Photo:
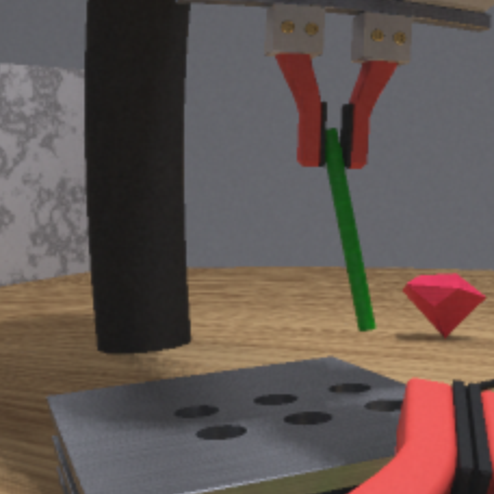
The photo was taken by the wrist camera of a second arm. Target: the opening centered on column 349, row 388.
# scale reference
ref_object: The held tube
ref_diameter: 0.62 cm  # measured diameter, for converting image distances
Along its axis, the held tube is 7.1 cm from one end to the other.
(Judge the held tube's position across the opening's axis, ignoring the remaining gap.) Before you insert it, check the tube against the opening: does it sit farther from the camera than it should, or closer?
Closer
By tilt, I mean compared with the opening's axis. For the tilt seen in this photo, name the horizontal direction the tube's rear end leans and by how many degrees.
Left, 9°
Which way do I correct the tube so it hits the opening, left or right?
left
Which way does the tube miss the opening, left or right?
right
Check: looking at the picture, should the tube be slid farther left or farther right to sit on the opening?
Farther left
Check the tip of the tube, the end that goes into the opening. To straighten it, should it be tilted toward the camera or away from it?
Away from it
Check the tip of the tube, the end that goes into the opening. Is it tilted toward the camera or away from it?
Toward the camera
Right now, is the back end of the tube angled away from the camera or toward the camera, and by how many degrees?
Away from the camera, 5 degrees
